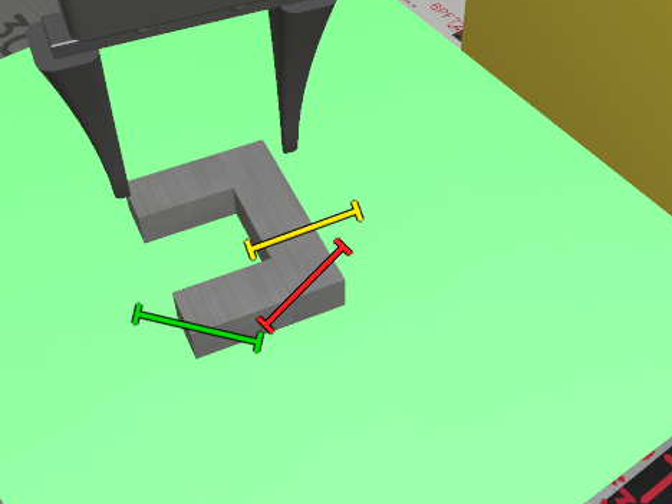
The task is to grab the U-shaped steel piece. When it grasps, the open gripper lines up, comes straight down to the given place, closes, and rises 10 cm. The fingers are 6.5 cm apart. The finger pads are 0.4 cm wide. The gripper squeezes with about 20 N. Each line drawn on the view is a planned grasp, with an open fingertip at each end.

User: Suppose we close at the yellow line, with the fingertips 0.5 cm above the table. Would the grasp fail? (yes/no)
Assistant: no
